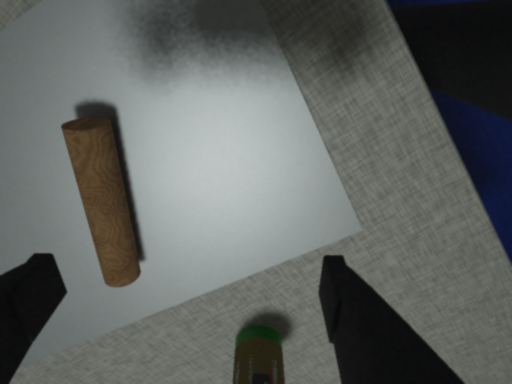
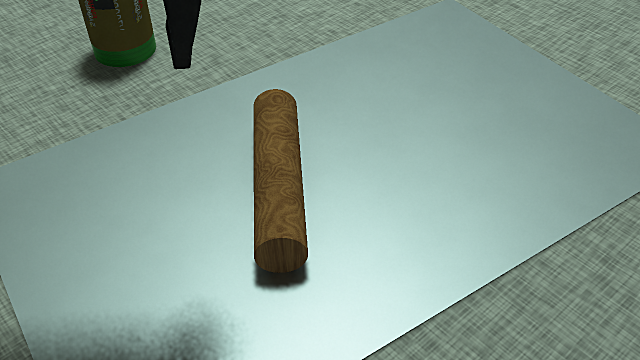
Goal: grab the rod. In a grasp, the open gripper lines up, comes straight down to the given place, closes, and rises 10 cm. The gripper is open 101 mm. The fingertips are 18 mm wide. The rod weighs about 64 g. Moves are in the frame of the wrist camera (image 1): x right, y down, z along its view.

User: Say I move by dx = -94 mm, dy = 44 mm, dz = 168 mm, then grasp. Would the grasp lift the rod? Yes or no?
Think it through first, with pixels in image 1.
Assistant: Open fingertips: (70, 275) and (181, 275)
Their height above the table: 13 mm
Way in: clear.
The fingers overlap it by 19 mm from their tips.
Width at the pads: 30 mm
Once gripped, the pads press on it head-on.
Weight: about 64 g
Center of mass: (107, 209), 69 mm horizontally from the middle of where it's gripped
The pads can hold that.
Answer: Yes

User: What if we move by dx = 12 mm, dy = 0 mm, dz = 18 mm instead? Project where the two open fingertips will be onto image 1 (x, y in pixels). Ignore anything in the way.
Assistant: (112, 263) and (338, 264)

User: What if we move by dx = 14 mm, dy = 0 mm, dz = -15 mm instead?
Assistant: (77, 284) and (370, 285)

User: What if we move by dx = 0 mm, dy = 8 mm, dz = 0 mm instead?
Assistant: (61, 292) and (320, 294)

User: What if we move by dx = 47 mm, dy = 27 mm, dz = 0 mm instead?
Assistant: (183, 343) and (441, 344)
